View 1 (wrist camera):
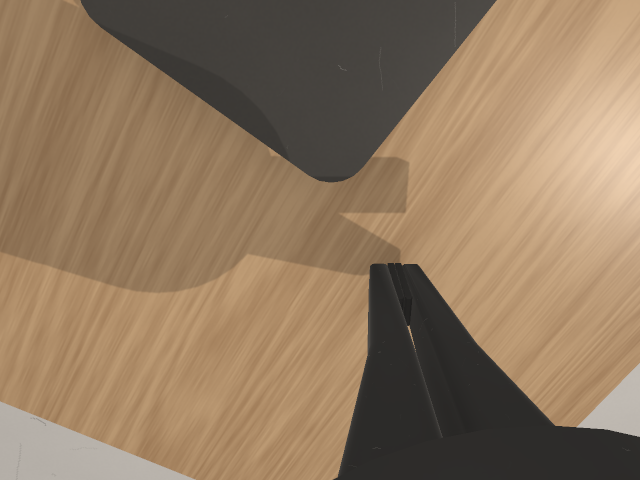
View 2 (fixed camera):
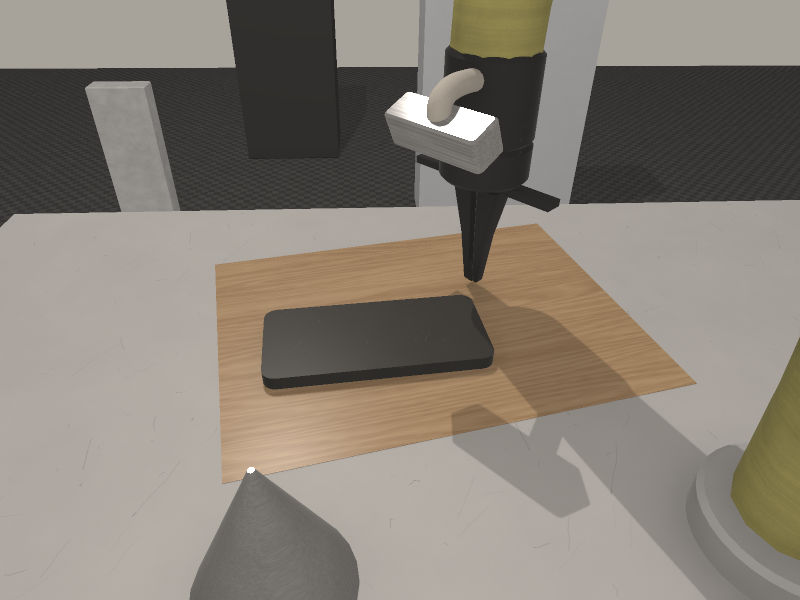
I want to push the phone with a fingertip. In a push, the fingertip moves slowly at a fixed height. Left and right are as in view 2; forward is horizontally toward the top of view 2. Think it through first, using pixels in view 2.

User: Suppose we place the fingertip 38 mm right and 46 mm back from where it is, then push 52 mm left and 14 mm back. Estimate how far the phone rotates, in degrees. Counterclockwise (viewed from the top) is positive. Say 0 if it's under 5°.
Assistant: Center of mass: (375, 337)
Path: (529, 313) to (460, 324)
The line of the push goes through the center of mass.
That leaves almost no lever to turn it.
Answer: 0
